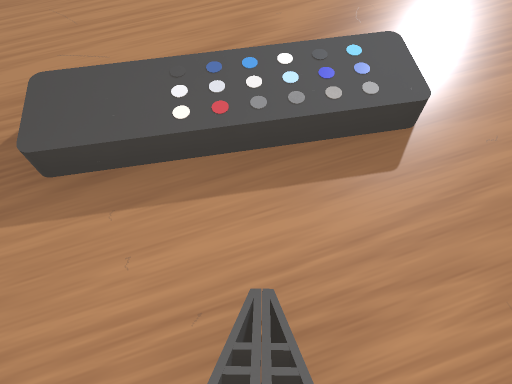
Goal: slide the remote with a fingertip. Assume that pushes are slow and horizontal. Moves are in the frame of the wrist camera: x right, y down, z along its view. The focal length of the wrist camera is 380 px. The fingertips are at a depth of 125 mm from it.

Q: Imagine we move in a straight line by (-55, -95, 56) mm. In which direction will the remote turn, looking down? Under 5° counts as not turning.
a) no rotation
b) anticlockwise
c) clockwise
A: c
